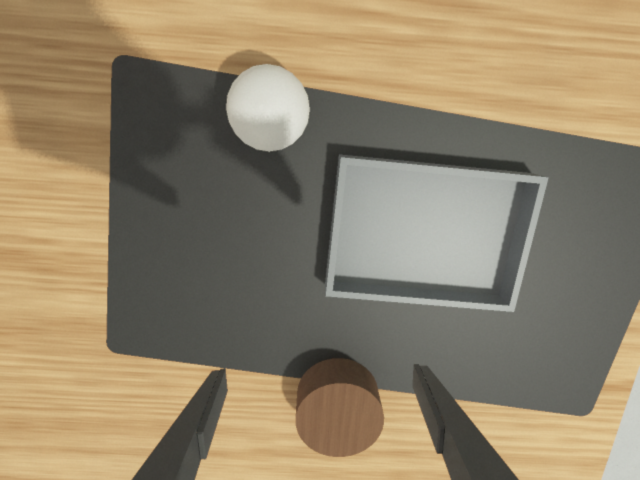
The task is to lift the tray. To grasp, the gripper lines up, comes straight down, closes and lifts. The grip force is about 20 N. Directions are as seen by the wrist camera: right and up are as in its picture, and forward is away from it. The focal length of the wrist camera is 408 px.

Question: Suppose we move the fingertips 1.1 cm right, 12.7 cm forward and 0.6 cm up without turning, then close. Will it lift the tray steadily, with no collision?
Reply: No

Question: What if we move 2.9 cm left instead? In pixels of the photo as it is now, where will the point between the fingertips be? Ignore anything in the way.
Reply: (242, 377)

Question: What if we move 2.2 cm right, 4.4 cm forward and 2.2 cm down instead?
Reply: (364, 391)

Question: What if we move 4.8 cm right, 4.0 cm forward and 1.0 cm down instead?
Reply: (421, 369)

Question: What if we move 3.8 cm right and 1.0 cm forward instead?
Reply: (415, 368)

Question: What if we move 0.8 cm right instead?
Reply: (339, 377)

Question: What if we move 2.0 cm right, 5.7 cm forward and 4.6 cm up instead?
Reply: (358, 250)

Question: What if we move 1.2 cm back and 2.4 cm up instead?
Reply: (320, 318)

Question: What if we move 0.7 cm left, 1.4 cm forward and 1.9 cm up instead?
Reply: (303, 318)
